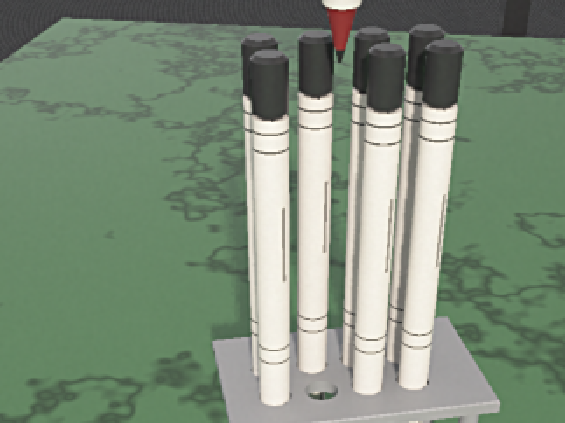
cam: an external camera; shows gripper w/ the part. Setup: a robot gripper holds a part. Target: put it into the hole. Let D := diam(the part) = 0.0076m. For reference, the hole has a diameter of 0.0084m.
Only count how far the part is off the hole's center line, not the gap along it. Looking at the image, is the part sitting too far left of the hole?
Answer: No
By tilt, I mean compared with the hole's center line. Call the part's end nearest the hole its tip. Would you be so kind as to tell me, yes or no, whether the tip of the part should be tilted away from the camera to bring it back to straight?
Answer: No
